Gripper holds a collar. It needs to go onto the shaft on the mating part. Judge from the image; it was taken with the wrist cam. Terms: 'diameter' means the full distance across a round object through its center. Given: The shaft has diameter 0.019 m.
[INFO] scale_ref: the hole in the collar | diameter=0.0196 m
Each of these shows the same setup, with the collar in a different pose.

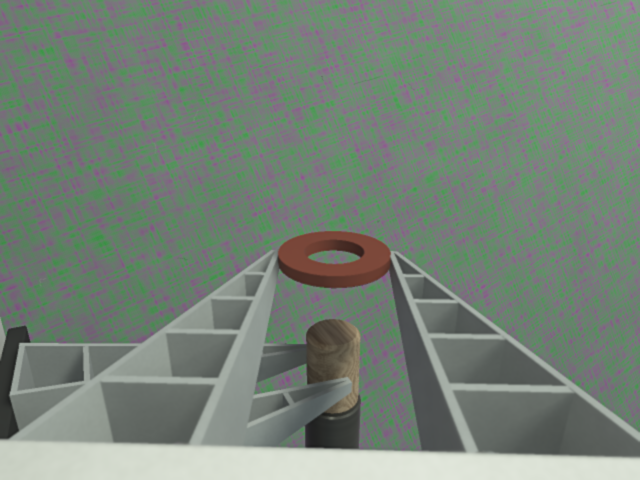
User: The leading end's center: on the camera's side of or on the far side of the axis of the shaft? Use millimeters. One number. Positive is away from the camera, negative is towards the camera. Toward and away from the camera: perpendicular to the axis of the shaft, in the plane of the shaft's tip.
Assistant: 0

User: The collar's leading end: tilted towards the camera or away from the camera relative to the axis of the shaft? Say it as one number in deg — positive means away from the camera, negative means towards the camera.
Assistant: 0
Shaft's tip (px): (333, 331)

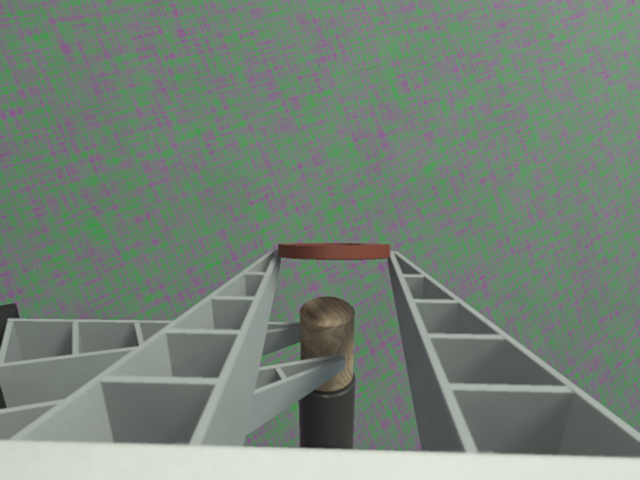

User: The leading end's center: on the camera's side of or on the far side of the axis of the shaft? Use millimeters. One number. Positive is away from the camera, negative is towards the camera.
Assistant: 0

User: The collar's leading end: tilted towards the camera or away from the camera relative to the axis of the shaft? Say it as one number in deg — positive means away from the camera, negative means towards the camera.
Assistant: -21
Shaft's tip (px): (327, 308)
